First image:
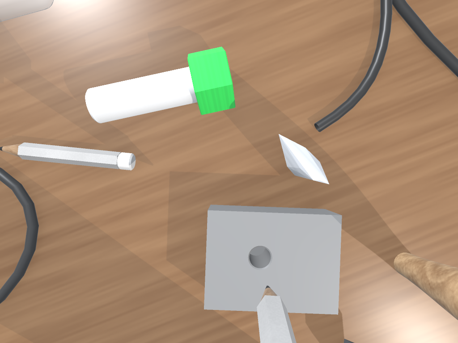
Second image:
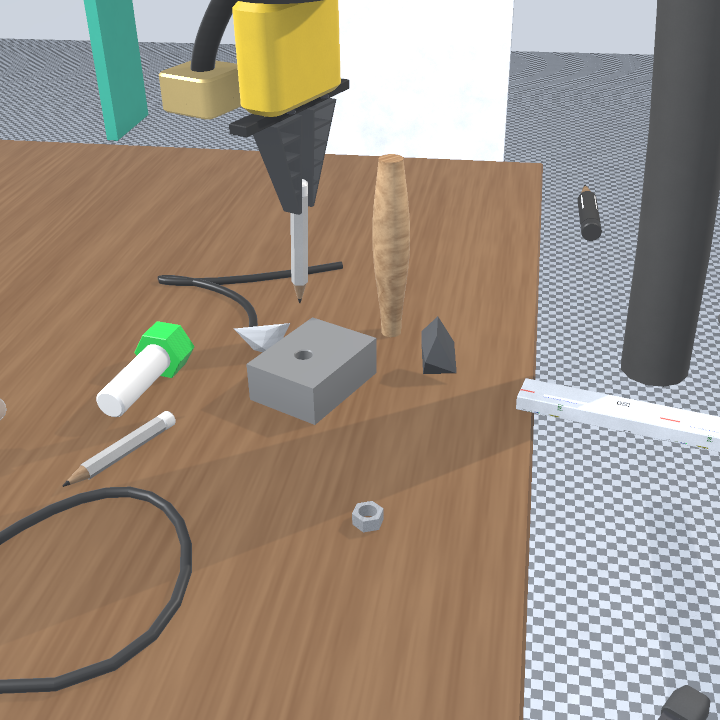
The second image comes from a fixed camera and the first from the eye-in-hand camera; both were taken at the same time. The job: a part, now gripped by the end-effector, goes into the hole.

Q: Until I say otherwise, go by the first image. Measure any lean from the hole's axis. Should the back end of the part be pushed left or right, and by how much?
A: Right, 4°
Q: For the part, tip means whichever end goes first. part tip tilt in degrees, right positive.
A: 4
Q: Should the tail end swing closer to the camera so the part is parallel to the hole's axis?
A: Yes
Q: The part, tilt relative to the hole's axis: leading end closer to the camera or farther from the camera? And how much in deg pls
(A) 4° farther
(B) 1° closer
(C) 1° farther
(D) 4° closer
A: D
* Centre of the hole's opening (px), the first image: [260, 257]
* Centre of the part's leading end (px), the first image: [267, 286]
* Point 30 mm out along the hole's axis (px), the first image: [267, 276]
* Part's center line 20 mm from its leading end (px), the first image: [272, 313]
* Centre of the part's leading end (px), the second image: [299, 302]
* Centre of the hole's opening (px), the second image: [303, 354]
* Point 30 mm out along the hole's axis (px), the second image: [301, 316]
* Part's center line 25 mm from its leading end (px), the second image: [299, 270]
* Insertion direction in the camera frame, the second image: [0.02, 0.85, 0.53]
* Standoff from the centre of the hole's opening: 41.2 mm
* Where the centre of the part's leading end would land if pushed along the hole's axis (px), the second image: [303, 355]
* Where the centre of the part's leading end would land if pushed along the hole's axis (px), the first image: [257, 258]
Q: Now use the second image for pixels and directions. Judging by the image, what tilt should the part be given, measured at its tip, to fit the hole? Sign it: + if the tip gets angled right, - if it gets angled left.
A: 3°
